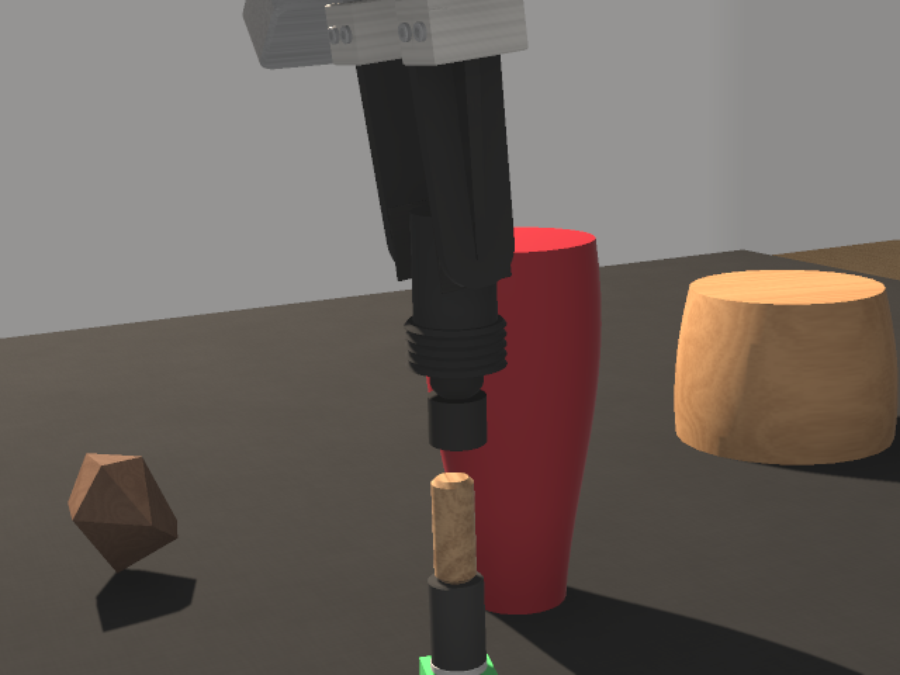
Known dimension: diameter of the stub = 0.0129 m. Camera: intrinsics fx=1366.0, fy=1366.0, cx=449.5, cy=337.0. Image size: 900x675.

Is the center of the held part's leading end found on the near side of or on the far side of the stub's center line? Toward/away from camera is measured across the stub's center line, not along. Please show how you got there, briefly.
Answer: Leading end at [457, 441], stub at [452, 477]
Gap along the axis ≈ 11.9 mm
Pushed straight on, it lands at [459, 480]
Its miss has a component of 3.4 px to the near side
Scale that way ≈ 1.06 px/mm
Offset = 3.4 / 1.06 = 3.2 mm
Final answer: Near side
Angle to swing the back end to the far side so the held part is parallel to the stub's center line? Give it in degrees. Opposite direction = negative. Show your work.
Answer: If it were straight, the held part would be seen about 73° from end-on
It's seen about 71° from end-on
Its back end leans 73 - 71 = 2° to the near side, so its leading end points to the far side
Final answer: 2
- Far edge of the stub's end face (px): [452, 472]
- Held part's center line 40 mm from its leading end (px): [455, 310]
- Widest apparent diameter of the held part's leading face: 58 px
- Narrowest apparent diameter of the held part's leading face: 19 px
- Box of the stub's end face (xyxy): [435, 472, 468, 482]
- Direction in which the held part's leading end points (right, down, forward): [0.02, 0.97, 0.25]
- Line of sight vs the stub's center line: 72°
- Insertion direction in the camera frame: [0.03, 0.98, 0.22]
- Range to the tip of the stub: 41.1 cm
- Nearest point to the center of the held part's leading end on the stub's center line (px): [450, 439]
